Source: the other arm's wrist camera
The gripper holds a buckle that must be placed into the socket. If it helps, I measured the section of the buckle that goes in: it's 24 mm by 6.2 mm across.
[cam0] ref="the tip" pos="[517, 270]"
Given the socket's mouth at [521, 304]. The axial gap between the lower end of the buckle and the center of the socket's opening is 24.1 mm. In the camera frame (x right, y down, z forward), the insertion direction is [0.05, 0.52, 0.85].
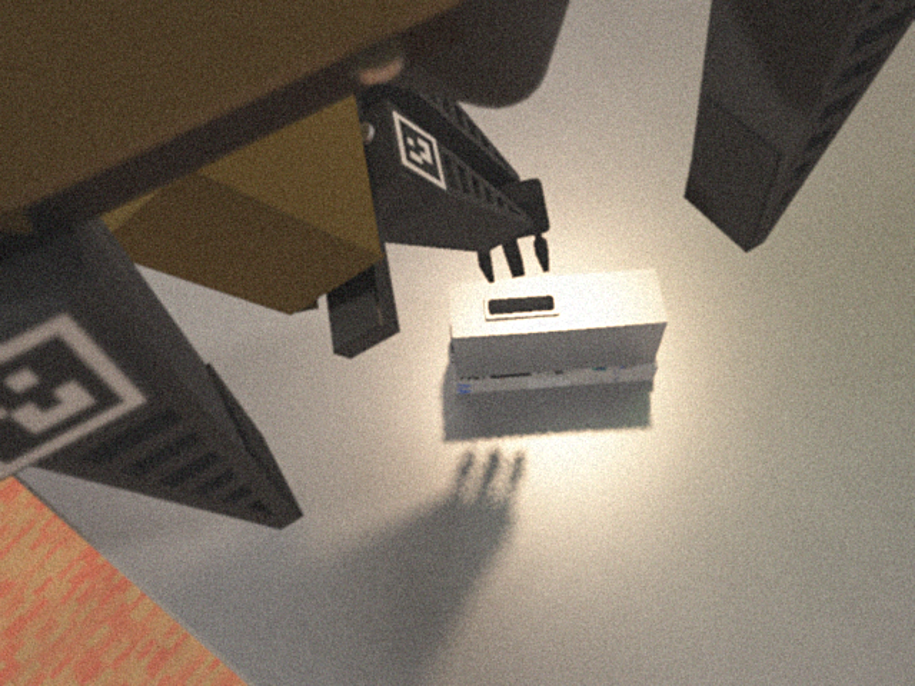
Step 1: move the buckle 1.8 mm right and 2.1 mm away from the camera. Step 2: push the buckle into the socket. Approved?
Not yet. Swing the buckle's tail end 9° right and 10° away from the camera, pivoting on its tip. Then make that move, and slide it straight in.

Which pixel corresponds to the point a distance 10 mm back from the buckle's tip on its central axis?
[513, 256]

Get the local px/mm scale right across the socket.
2.7

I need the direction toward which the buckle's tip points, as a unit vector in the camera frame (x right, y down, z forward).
[0.22, 0.37, 0.90]

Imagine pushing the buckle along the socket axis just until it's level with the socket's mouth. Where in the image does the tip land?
[516, 309]
